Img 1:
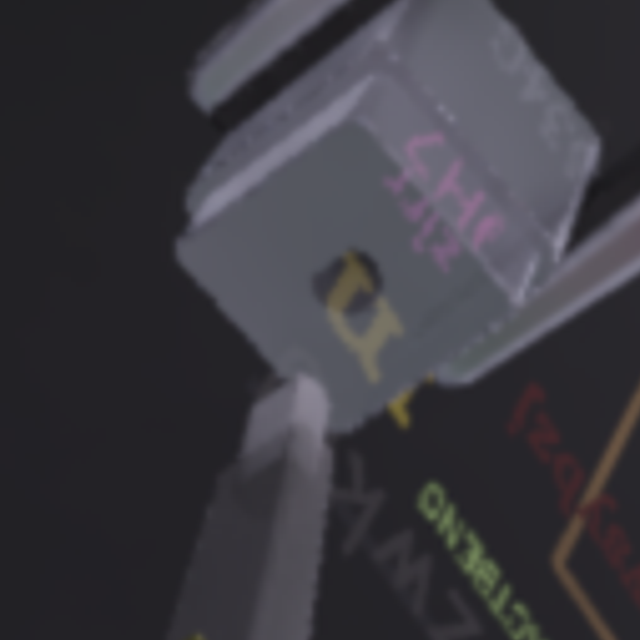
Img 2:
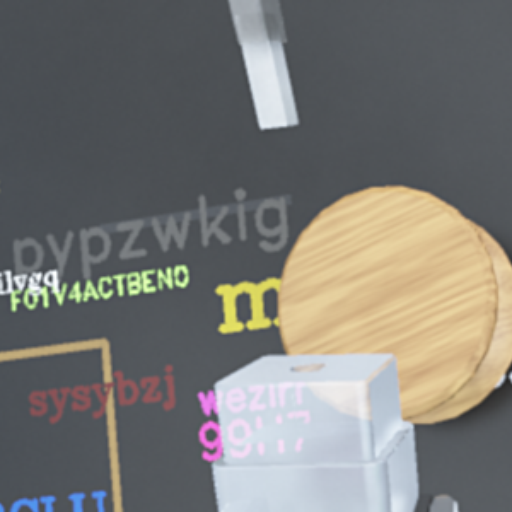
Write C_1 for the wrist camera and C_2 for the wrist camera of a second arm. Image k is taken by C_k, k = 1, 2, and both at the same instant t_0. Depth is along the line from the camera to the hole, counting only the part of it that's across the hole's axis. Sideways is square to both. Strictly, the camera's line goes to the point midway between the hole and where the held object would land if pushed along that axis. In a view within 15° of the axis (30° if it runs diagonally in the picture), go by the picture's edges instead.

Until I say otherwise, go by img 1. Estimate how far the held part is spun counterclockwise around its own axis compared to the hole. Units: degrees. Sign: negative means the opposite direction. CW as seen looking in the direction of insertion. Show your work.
Across its leading end, its midline runs from (271, 382) to (310, 425)
Matched to the hole, that would run from (271, 383) to (311, 425)
So it's rolled about 2° clockwise
Answer: -2
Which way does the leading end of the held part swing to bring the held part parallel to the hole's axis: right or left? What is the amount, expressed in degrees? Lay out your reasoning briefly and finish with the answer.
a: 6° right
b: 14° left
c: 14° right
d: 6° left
Leading end at (291, 404)
20 mm back along its center line: (257, 550)
If it were straight, that would be at (218, 541)
The difference has a component of 38.3 px right
At about 17.54 px/mm, that's 38.3 / 17.54 = 2.2 mm
Its tail end leans asin(2.2 / 20) = 6° that way, so its leading end points left
Answer: a
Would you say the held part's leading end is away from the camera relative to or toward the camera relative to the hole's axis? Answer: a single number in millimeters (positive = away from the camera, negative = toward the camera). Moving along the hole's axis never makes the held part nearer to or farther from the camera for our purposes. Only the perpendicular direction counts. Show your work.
Img 1: leading end at (291, 404), hole at (346, 280)
Img 2: leading end at (281, 126), hole at (310, 367)
Let g be the gap along the axis, d the offset away from img 1's camera, and s the offset to the right in img 1
s ≈ 0.7 mm
In img 1 it looks 8.7 mm out along the axis: 0.42 g + 0.91 d = 8.7
In img 2 it looks 28.6 mm out along the axis: 0.98 g + 0.18 d - 0.02 s = 28.6
Solving: g = 30.0 mm, d = -4.3 mm
Answer: -4.3
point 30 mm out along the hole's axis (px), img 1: (255, 449)
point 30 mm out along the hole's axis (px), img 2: (283, 126)
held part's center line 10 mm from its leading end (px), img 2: (261, 34)
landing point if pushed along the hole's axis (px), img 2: (309, 373)
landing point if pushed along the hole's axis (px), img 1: (378, 240)
